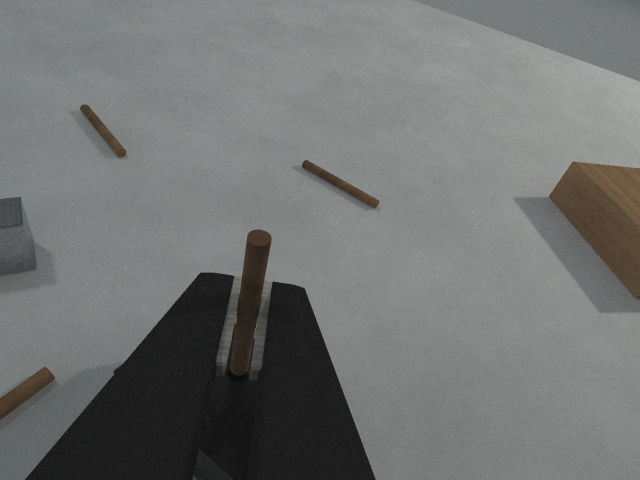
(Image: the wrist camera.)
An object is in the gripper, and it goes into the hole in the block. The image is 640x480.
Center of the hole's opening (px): (237, 372)
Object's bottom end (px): (239, 367)
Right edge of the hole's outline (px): (247, 373)
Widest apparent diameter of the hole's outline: 20 px
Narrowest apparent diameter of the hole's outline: 17 px
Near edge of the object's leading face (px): (238, 375)
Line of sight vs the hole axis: 30.8°
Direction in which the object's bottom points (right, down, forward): [-0.20, 0.73, 0.66]
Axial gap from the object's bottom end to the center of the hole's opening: 4.3 mm
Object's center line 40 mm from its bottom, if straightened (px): (255, 262)
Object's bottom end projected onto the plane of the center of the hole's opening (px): (238, 375)
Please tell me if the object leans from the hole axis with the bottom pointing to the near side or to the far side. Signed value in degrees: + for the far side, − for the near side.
0.0
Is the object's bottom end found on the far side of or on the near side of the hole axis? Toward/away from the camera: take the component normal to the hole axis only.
Near side
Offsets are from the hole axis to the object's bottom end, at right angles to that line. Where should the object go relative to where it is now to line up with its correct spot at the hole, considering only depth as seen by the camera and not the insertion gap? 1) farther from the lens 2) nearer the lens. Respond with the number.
1
